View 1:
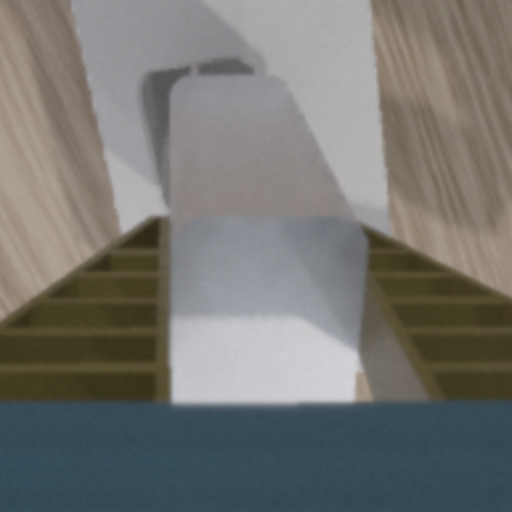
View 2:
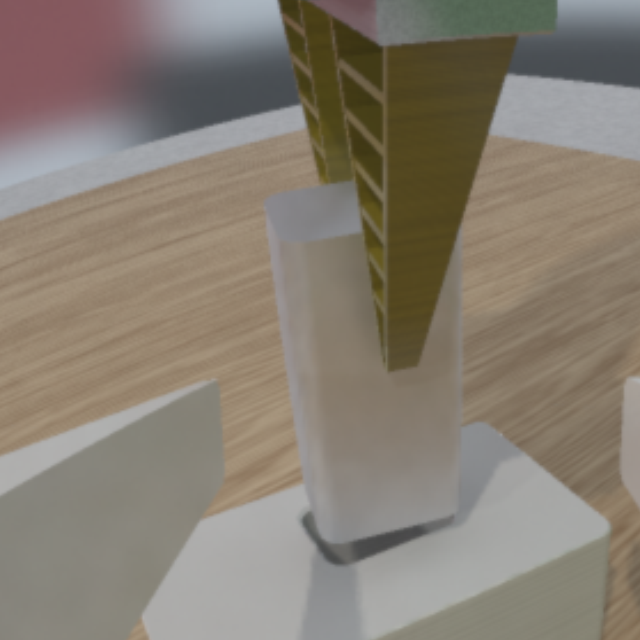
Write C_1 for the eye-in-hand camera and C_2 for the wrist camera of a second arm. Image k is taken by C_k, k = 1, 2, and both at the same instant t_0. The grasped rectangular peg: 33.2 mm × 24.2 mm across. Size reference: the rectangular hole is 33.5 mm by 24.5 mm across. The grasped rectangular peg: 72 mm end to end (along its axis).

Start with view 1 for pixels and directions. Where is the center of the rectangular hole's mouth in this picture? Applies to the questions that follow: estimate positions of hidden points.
[207, 142]

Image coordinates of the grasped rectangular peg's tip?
[229, 154]

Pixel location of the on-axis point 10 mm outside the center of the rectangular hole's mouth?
[203, 157]

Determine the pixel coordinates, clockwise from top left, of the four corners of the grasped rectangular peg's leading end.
[169, 74], [292, 74], [284, 228], [169, 228]

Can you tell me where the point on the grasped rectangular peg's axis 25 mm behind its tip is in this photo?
[238, 199]

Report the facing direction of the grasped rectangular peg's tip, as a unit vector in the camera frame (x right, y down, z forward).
[-0.01, -0.39, 0.92]

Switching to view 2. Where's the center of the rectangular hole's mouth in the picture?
[376, 515]

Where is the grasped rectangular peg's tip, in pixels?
[381, 494]

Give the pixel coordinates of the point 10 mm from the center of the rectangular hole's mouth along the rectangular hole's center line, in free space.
[372, 482]

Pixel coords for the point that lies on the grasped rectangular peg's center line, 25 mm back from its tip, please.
[374, 409]

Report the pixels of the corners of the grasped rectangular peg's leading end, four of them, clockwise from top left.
[300, 477], [431, 447], [466, 511], [324, 548]

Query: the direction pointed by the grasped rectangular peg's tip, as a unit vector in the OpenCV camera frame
[0.02, 0.78, 0.63]

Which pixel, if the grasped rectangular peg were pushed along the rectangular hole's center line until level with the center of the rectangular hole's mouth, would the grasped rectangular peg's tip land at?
[385, 526]

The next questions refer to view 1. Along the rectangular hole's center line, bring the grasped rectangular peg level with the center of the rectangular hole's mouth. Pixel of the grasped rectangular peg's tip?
[231, 139]

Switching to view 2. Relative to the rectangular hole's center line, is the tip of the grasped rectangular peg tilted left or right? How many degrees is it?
2° left

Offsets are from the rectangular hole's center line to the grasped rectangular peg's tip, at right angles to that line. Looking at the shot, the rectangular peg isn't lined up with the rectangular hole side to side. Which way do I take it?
Left

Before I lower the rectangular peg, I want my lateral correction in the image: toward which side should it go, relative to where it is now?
The left.

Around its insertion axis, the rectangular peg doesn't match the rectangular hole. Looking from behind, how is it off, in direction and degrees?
Clockwise by 10°

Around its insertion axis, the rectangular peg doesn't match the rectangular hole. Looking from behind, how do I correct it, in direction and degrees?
Counter-clockwise by 10°

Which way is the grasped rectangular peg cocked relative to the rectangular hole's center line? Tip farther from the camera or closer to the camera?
Farther

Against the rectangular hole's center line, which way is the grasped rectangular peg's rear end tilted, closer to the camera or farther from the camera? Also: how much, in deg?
7° closer

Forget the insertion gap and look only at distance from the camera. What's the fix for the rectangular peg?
Move it away from the camera.

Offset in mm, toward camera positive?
5.0 mm
